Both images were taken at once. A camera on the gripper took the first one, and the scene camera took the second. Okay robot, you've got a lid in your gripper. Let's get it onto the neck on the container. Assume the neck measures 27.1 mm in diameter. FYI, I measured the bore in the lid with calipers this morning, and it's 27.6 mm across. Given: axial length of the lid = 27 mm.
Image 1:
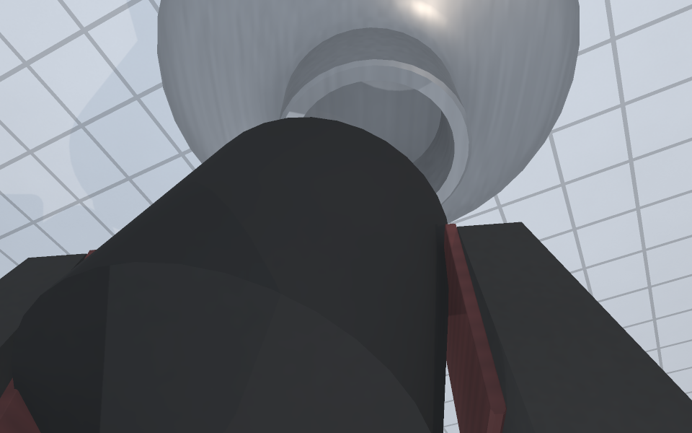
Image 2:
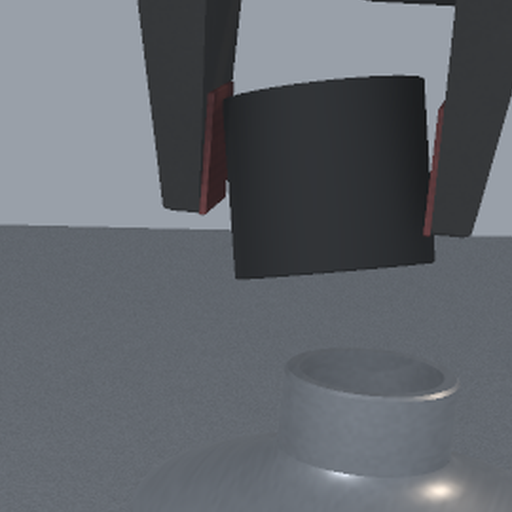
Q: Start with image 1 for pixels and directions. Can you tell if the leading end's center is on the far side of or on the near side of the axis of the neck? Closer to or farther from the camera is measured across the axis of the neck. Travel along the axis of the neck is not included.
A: far side
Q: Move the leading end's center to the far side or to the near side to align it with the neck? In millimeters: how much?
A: near side, 2 mm
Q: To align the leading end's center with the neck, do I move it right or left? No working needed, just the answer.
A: right
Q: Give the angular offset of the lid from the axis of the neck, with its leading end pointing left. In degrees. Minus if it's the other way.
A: -12
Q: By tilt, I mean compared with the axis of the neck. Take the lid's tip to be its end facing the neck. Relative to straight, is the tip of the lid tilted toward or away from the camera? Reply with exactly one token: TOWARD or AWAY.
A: AWAY
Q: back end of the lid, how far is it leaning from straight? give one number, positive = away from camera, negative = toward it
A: -10°
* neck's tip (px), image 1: [373, 157]
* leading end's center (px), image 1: [317, 244]
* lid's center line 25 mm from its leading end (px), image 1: [229, 421]
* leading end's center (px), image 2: [333, 271]
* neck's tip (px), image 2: [371, 371]
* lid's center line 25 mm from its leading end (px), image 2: [322, 106]
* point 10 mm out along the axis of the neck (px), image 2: [378, 309]
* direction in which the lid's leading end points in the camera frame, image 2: [0.09, 0.99, 0.10]
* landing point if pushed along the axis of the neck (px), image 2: [323, 368]
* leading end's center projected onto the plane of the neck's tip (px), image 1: [322, 170]
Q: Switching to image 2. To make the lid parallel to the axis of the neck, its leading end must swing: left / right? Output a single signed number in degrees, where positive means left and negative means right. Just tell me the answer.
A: 10
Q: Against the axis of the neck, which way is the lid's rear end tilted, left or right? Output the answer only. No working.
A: left
